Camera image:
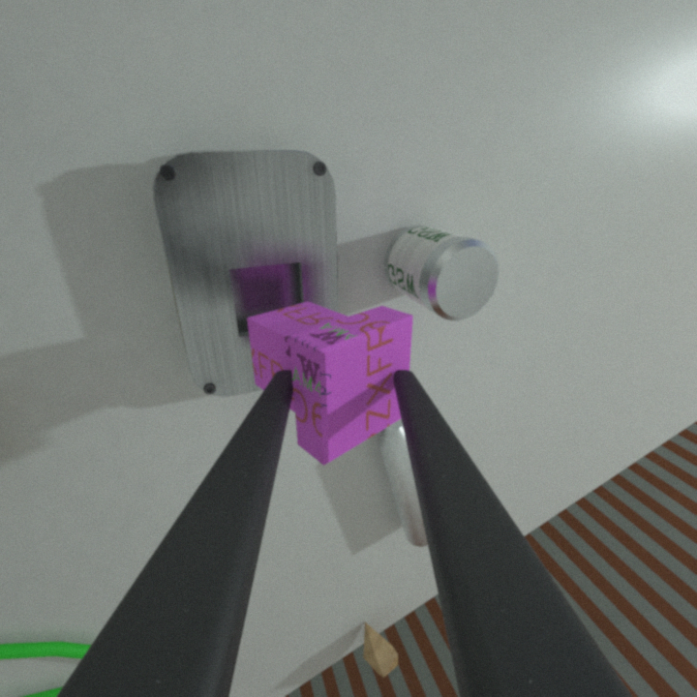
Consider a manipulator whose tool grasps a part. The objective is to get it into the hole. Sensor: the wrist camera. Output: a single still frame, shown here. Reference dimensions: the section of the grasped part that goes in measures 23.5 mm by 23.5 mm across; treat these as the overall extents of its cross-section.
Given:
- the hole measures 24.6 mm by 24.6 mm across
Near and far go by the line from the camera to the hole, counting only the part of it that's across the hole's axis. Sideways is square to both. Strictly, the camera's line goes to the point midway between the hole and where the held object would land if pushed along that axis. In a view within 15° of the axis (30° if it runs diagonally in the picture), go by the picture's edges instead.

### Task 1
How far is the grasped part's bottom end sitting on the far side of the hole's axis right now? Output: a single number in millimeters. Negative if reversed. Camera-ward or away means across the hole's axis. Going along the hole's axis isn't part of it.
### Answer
+11
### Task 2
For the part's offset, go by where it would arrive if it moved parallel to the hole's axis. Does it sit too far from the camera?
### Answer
Yes.
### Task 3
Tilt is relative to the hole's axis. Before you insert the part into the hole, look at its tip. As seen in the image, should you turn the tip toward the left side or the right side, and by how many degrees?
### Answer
The right side, 21 degrees
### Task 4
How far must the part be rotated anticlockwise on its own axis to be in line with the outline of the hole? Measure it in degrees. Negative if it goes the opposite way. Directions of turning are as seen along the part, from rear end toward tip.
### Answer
+1
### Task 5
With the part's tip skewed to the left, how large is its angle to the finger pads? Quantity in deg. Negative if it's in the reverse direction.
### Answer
+42
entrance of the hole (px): x=269, y=300
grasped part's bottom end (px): x=282, y=342
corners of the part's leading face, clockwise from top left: x=247, y=317, x=308, y=301, x=311, y=362, x=255, y=384
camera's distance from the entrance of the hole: 14.1 cm
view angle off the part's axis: 39°
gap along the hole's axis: 13 mm
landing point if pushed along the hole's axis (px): x=274, y=328
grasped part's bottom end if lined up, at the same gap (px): x=276, y=312
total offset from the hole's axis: 11 mm
